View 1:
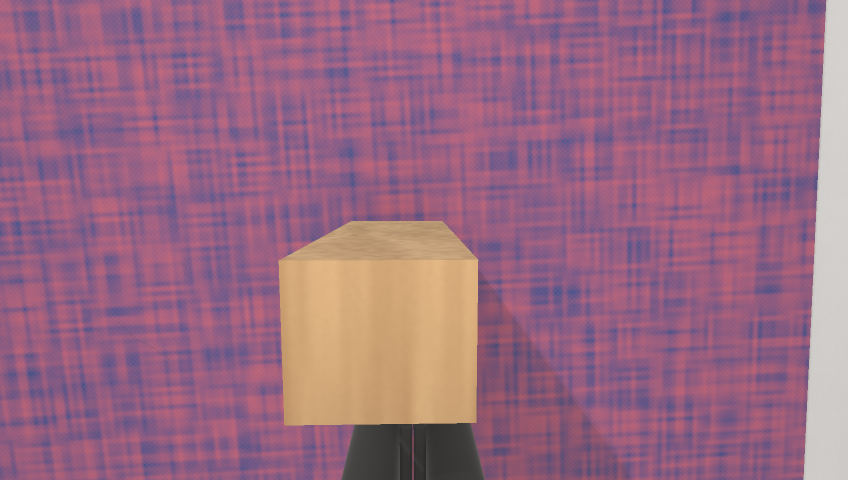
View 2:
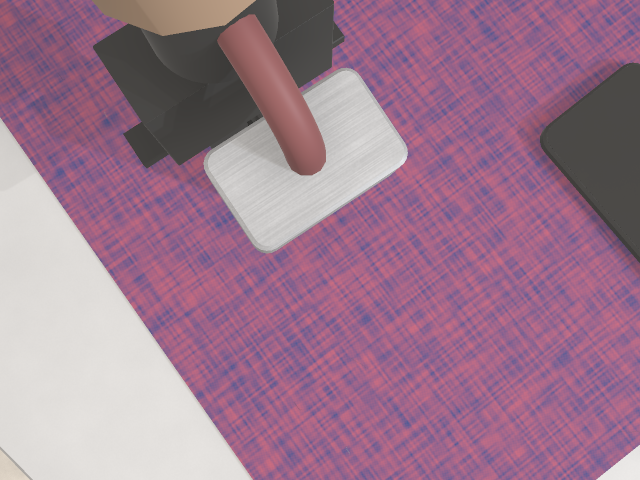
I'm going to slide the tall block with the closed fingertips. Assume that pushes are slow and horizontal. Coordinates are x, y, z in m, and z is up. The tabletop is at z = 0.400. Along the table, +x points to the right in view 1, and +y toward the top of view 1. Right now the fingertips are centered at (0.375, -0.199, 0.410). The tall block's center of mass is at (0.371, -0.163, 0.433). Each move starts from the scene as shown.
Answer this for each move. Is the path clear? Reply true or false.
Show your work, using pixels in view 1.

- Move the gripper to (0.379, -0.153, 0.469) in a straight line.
Path of the gripper's tip: (412, 408) to (444, 264)
Height above the table: 0.010 m to 0.069 m
After 0.027 m, a finger hits the tall block at (476, 419).
Answer: false

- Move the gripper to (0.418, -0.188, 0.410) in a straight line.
Path of the gripper's tip: (412, 408) to (585, 363)
Height above the table: 0.010 m to 0.010 m
Nothing is in the way.
Answer: true

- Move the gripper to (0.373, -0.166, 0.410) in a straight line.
Path of the gripper's tip: (412, 408) to (401, 279)
Height above the table: 0.010 m to 0.010 m
After 0.015 m, a finger hits the tall block at (430, 405).
Answer: false

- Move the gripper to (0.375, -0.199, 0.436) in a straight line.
Path of the gripper's tip: (412, 408) to (412, 471)
Height above the table: 0.010 m to 0.036 m
Nothing is in the way.
Answer: true
